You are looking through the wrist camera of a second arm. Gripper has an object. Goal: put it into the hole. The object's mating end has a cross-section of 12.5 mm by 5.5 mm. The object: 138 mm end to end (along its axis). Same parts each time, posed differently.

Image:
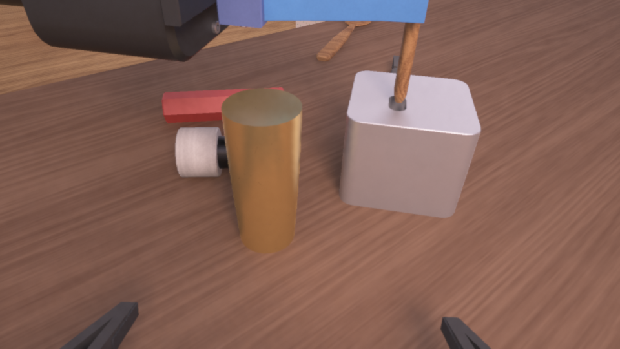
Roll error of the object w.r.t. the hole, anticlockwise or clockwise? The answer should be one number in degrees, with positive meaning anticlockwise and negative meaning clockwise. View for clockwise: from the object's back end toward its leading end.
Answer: 0.0
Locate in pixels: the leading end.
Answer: [398, 99]
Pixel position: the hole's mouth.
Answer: [397, 103]
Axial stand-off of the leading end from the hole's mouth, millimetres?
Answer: 1.9 mm

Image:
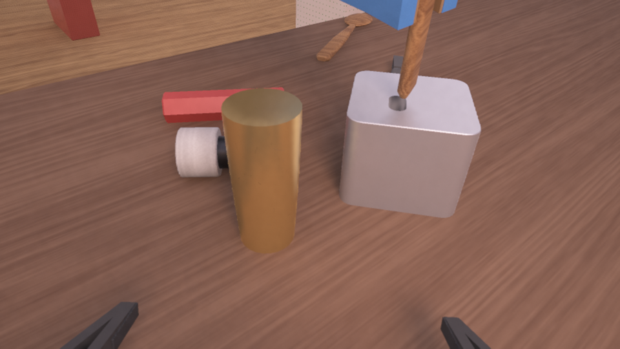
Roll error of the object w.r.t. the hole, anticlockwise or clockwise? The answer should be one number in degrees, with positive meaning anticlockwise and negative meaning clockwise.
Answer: -22.1
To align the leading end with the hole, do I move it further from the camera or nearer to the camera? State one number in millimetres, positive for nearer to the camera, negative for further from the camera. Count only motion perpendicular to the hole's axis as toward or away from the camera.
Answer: 2.9
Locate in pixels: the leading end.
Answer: [405, 93]
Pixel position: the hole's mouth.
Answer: [397, 103]
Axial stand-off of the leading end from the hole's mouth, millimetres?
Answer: 3.6 mm

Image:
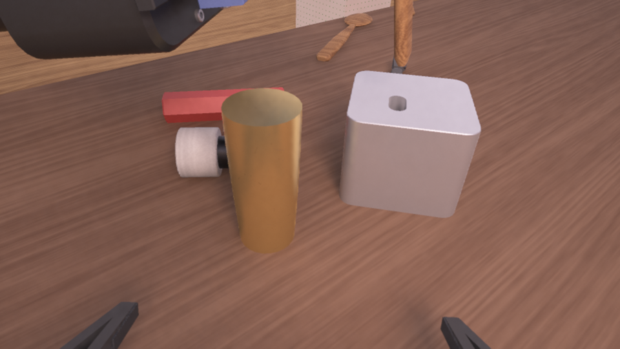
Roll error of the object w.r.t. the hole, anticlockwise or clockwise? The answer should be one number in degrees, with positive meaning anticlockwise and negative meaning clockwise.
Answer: -13.4
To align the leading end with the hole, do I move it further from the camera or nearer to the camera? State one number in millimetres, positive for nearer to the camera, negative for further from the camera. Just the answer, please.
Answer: -1.8
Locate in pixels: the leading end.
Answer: [402, 63]
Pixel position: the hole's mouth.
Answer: [397, 103]
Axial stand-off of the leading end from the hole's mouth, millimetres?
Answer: 19.3 mm

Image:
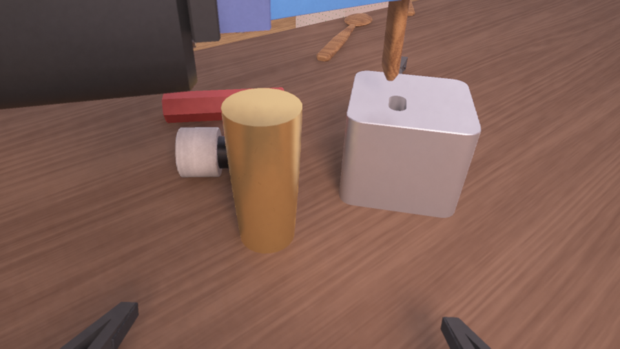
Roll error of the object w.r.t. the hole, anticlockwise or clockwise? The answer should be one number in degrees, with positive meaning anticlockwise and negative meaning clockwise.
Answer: 17.6
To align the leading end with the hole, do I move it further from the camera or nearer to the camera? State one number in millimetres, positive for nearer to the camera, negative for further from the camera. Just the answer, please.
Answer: 0.3
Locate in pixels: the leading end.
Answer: [389, 76]
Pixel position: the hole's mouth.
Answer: [397, 103]
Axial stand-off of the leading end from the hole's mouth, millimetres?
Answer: 11.9 mm

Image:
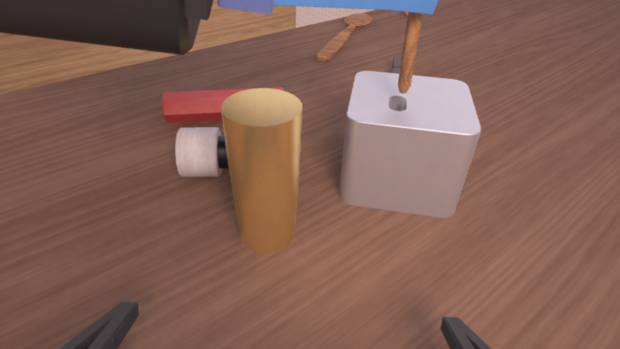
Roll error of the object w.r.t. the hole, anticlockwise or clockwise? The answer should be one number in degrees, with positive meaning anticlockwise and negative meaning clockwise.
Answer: -3.0
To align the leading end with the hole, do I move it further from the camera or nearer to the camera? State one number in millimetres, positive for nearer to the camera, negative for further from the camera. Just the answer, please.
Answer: 1.0
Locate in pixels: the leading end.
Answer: [403, 89]
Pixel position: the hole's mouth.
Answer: [397, 103]
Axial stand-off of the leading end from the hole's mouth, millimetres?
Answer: 6.4 mm

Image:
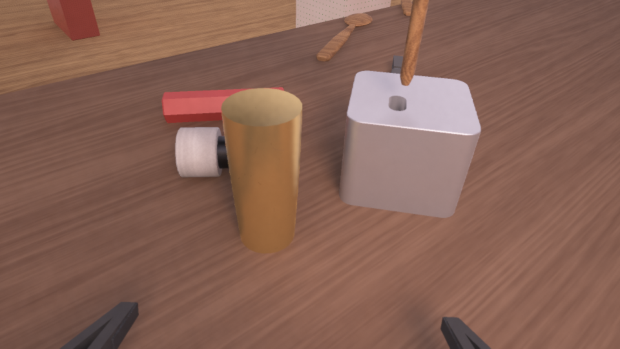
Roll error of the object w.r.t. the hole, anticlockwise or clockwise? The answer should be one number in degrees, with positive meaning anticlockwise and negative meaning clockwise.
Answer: -9.0
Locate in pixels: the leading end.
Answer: [406, 82]
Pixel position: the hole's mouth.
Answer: [397, 103]
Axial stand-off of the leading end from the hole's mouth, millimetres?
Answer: 10.2 mm

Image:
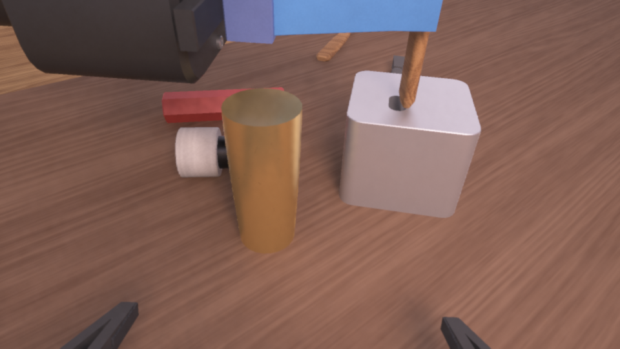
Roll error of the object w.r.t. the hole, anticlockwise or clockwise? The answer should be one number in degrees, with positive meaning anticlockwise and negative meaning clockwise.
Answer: 13.4
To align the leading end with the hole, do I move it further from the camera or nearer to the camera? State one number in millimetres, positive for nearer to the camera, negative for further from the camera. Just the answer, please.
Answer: -0.4
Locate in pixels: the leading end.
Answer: [405, 104]
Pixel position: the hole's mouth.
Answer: [397, 103]
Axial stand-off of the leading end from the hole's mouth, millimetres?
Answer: 0.3 mm

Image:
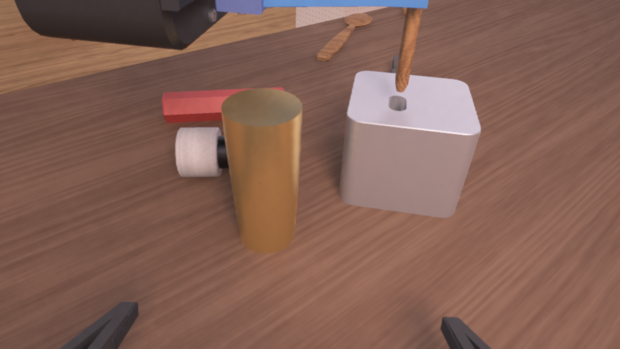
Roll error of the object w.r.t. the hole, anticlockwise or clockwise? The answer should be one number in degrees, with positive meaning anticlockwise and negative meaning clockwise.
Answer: 0.0
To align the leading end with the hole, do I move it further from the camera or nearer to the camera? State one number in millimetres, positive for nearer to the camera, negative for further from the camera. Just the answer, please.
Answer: 0.0
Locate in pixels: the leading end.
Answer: [400, 88]
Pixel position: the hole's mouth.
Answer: [397, 103]
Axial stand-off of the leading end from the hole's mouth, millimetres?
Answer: 7.1 mm
